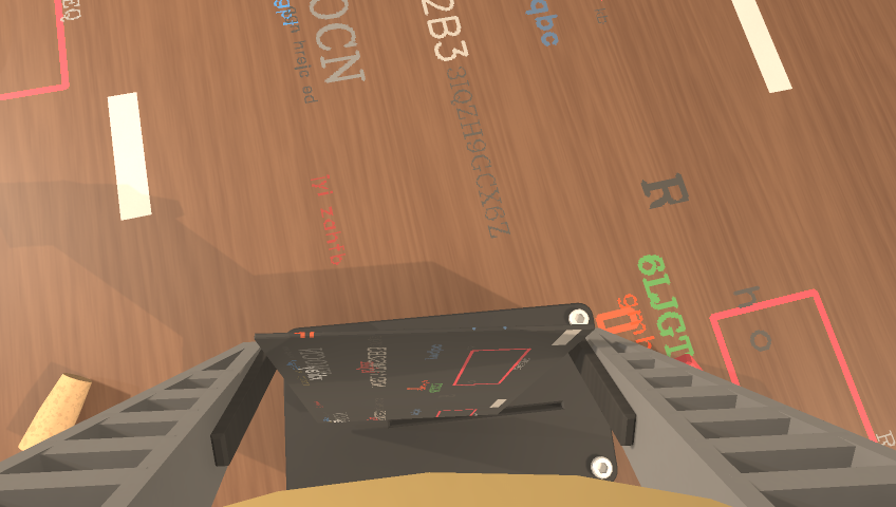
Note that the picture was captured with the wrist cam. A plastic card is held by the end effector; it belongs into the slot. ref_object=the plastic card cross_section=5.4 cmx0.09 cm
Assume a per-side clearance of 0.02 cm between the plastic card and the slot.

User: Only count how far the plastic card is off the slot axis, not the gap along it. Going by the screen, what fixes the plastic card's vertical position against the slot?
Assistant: Bring it higher

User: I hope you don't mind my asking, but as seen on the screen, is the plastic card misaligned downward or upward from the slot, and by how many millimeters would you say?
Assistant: Downward, 0.6 mm

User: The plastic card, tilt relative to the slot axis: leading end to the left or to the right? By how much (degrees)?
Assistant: Left, 2°

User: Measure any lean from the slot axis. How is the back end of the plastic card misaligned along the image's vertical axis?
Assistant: Tilted up

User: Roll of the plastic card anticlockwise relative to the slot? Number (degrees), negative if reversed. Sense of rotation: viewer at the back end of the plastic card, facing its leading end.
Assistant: -3

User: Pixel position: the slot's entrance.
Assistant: (477, 414)

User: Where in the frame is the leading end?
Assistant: (409, 417)

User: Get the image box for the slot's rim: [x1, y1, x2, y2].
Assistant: [392, 403, 559, 425]

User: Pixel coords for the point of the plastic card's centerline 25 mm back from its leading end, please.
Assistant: (413, 401)

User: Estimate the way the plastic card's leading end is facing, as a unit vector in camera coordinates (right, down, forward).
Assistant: [-0.10, 0.43, 0.90]

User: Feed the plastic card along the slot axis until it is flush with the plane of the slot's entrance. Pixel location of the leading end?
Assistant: (409, 416)

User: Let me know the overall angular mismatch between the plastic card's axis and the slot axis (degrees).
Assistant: 12°
